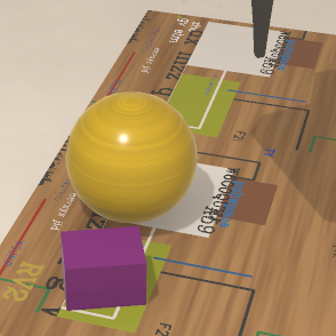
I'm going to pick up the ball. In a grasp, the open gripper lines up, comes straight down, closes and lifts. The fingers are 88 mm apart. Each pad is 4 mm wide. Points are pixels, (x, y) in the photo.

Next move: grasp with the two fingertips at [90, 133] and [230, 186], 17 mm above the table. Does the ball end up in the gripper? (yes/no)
no
